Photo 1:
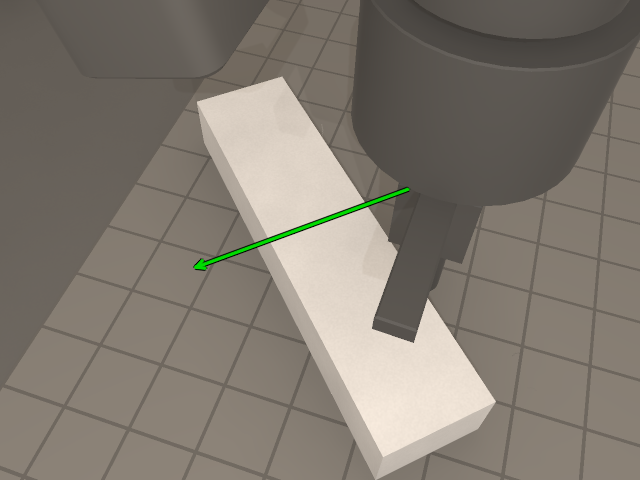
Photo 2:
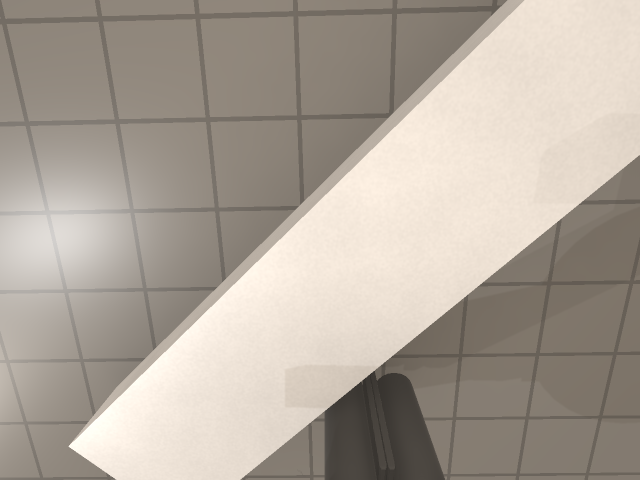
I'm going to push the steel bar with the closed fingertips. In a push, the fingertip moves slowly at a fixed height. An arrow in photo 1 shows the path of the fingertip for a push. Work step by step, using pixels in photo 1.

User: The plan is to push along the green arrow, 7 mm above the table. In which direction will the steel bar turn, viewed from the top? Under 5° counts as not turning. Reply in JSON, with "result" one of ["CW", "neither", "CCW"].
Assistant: Center of mass: [321, 246]
Path: [407, 189] to [196, 267]
Looking along the push, its line passes 14 mm right of the center of mass.
Pushing on the right turns it counterclockwise.
Answer: {"result": "CCW"}
